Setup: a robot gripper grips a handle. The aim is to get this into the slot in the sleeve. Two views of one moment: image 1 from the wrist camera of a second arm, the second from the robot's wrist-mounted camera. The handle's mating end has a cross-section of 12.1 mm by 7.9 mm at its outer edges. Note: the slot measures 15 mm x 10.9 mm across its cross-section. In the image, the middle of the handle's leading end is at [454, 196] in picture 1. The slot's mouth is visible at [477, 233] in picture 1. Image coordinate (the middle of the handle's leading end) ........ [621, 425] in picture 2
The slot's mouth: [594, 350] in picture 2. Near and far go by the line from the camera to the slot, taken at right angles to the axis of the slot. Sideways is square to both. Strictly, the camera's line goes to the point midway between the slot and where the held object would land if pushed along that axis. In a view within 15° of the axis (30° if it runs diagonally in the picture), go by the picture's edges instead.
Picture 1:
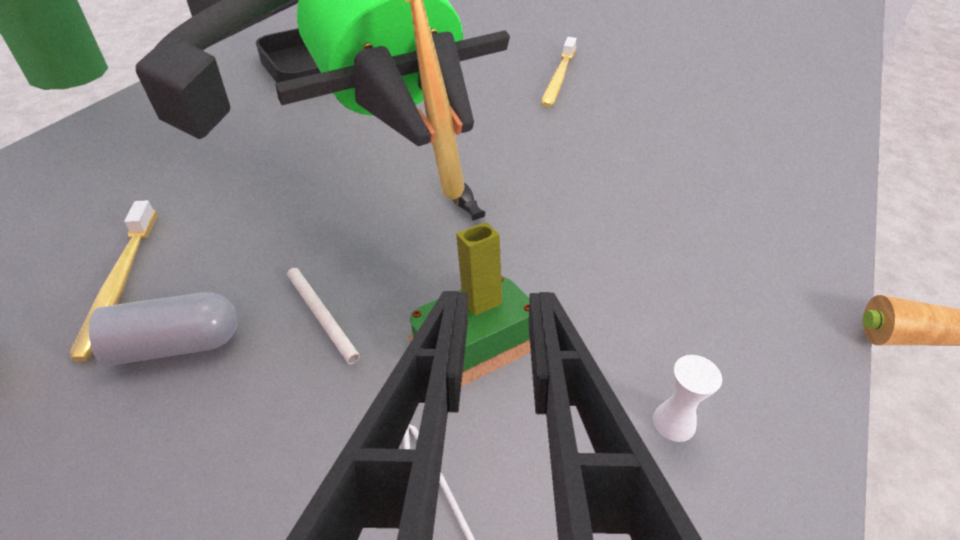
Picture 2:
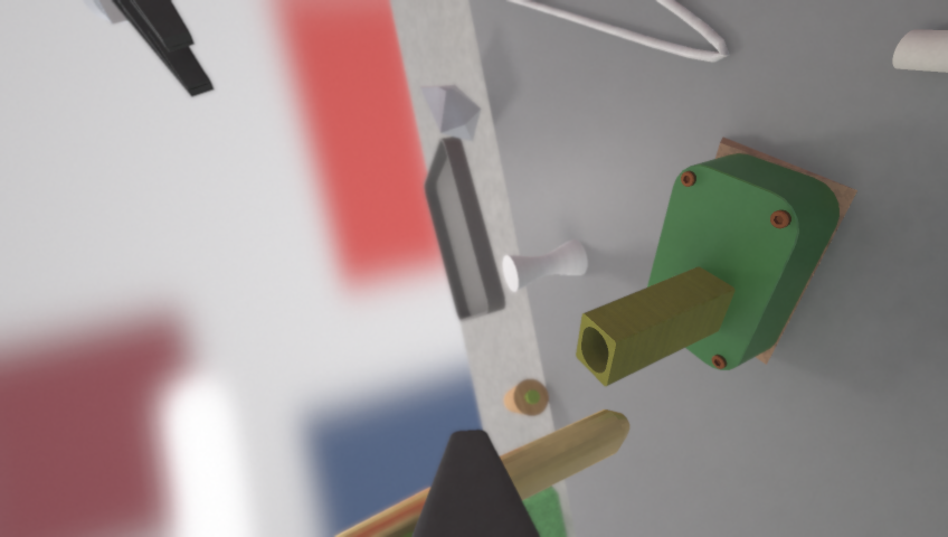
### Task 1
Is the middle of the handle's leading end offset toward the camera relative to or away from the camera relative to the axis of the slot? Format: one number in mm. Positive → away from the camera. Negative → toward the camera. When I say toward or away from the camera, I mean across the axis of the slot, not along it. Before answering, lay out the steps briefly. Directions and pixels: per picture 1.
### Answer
Picture 1: leading end at [454, 196], slot at [477, 233]
Picture 2: leading end at [621, 425], slot at [594, 350]
Let g be the gap along the axis, d the offset away from picture 1's camera, and s the offset to the right in picture 1
s ≈ -10.2 mm
In picture 1 it looks 20.3 mm out along the axis: 0.82 g + 0.58 d + 0.01 s = 20.3
In picture 2 it looks 18.6 mm across the axis (down is positive): 0.99 d + 0.14 s = 18.6
Solving: g = 10.6 mm, d = 20.2 mm
=> 20.2
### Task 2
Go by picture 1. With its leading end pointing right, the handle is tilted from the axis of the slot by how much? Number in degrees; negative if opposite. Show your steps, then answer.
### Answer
Leading end at [454, 196]
50 mm back along its center line: [437, 107]
If it were straight, that would be at [446, 104]
The difference has a component of 9.2 px left
At about 2.16 px/mm, that's 9.2 / 2.16 = 4.3 mm
Its back end leans asin(4.3 / 50) = 5° that way, so its leading end points right
=> 5
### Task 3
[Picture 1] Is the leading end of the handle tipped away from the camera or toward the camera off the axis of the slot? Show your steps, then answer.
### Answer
Leading end at [454, 196]
50 mm back along its center line: [437, 107]
If it were straight, that would be at [446, 104]
The difference has a component of 1.8 px toward the camera
At about 0.87 px/mm, that's 1.8 / 0.87 = 2.1 mm
Its back end leans asin(2.1 / 50) = 2° that way, so its leading end points away from the camera
=> away
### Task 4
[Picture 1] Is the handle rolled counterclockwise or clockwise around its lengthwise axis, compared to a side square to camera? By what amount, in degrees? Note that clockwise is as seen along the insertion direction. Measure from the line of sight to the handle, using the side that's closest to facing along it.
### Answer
counterclockwise, 22°
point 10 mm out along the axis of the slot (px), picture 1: [476, 217]
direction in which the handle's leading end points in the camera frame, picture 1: [0.13, 0.74, 0.66]
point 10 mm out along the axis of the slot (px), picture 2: [565, 362]
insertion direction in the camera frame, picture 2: [0.88, -0.29, 0.36]
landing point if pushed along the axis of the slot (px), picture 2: [654, 407]
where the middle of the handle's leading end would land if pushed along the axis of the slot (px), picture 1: [456, 213]
